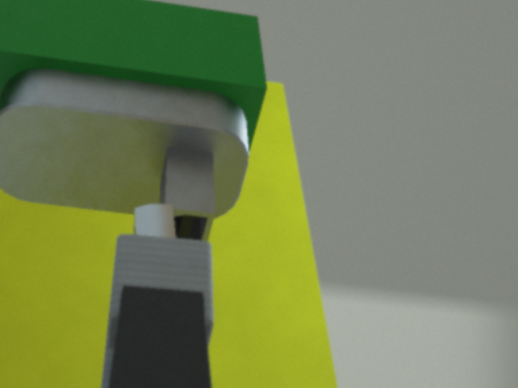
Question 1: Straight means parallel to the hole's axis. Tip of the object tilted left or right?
Left
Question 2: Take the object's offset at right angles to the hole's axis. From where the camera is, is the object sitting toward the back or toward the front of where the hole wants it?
front
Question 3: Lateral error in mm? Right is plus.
-7 mm
